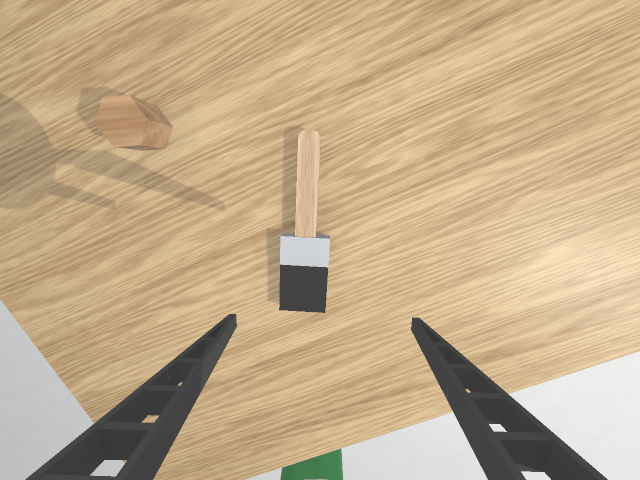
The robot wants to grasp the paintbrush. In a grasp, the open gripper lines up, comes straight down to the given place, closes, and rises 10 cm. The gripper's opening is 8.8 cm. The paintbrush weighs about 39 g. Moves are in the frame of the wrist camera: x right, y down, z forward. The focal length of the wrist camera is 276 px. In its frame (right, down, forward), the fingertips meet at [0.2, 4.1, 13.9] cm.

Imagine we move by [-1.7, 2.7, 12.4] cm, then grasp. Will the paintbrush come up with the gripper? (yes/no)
no
